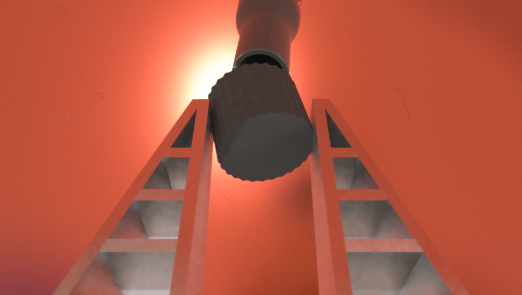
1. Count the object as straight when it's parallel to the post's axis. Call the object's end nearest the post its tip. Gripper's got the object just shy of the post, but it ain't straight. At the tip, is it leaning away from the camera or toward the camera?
Toward

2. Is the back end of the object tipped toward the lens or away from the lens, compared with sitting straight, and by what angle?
Away from the lens, 5°

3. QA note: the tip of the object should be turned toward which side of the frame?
Right

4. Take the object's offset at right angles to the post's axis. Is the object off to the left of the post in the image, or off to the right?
It's off to the left.
